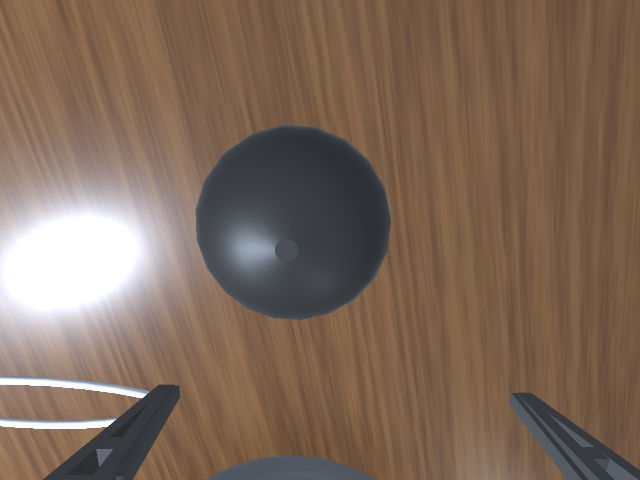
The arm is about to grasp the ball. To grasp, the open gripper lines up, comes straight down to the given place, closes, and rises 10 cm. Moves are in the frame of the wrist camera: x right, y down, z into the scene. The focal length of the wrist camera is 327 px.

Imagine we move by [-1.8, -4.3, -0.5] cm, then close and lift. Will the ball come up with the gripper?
No.

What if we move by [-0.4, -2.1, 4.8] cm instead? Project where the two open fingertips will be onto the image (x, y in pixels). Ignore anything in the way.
[216, 295] and [438, 300]

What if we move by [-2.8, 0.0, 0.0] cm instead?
[85, 390] and [415, 398]

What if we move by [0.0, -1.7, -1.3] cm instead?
[158, 347] and [538, 356]

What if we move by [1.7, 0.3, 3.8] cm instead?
[259, 355] and [496, 361]

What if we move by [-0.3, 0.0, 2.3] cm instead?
[197, 362] and [465, 368]

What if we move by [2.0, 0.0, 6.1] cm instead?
[274, 332] and [477, 337]

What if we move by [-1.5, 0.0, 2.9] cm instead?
[174, 356] and [428, 362]

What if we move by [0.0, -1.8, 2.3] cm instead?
[206, 314] and [473, 320]
